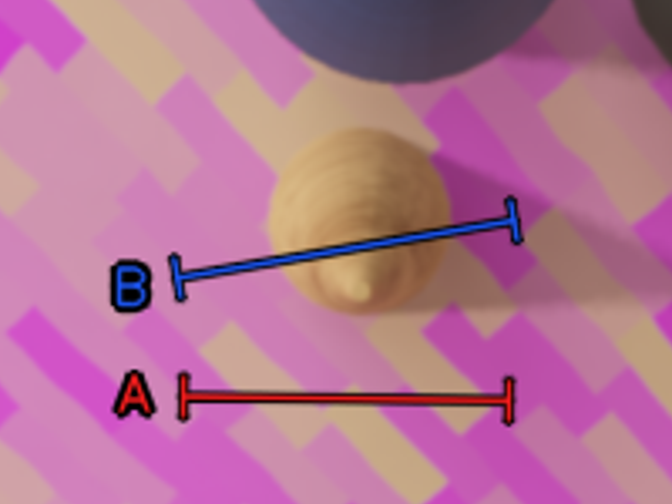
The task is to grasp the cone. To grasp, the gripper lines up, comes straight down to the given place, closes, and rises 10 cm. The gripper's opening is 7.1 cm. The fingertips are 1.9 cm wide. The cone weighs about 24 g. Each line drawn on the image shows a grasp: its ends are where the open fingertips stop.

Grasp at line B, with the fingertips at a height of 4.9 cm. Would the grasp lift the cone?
Yes
